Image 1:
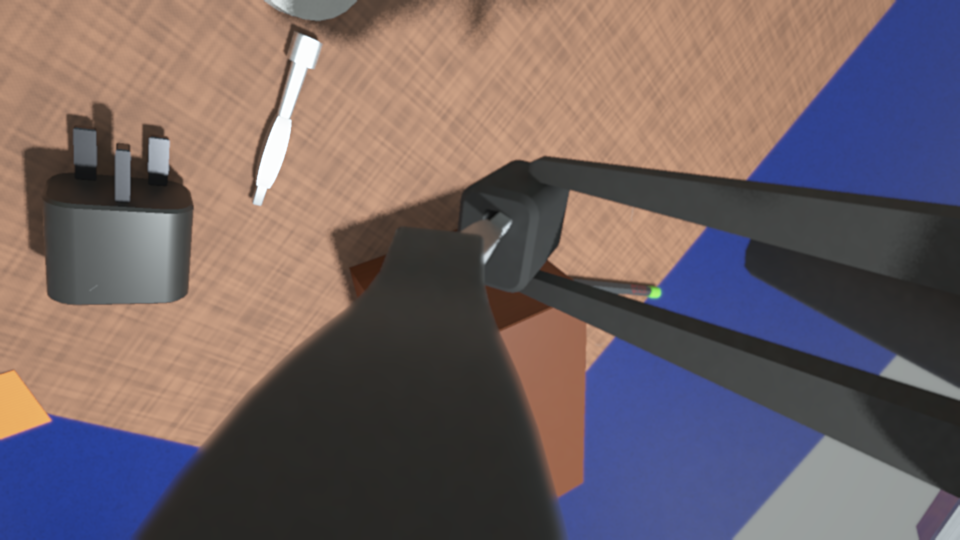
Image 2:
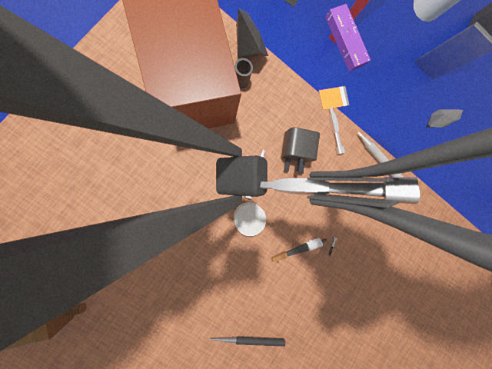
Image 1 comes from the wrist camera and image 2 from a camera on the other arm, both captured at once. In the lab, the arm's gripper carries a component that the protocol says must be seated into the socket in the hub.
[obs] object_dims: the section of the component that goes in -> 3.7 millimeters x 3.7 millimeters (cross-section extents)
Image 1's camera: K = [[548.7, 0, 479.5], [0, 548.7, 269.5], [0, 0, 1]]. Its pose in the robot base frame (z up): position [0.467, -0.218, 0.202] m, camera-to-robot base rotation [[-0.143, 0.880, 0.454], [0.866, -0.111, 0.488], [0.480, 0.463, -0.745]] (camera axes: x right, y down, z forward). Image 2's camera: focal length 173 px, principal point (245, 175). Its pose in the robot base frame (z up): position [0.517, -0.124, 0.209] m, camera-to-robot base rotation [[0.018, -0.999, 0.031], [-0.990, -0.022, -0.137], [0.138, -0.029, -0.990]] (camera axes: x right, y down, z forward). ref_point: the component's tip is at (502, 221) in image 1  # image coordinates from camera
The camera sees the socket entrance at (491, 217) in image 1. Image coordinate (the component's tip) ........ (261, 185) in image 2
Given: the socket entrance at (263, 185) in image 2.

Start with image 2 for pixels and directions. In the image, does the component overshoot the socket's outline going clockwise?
Yes.
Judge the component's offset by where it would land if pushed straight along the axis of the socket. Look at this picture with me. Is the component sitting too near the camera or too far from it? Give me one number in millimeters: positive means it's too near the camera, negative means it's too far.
+2.8 mm
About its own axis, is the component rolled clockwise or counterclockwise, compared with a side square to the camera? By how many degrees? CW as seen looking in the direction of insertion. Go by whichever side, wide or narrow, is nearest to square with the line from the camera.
Can't tell exactly from this view: probably between 32 degrees clockwise and 48 degrees counterclockwise. A closer look or another angle would help.
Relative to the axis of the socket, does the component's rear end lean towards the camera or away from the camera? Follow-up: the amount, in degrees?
Towards, 2 degrees
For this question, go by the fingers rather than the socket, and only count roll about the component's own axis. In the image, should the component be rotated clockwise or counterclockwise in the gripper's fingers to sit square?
counterclockwise
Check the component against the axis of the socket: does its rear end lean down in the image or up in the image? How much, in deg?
0 degrees
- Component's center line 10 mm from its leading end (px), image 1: (487, 235)
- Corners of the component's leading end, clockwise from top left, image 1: (499, 211), (512, 220), (505, 232), (492, 223)
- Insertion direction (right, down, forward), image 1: [0.39, -0.37, 0.84]
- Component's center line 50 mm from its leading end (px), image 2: (356, 188)
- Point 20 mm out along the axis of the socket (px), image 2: (294, 186)
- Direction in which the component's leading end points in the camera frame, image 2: [-0.85, 0.00, 0.53]
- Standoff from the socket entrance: 0.2 mm
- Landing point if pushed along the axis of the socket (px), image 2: (261, 185)
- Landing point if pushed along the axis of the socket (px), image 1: (502, 221)
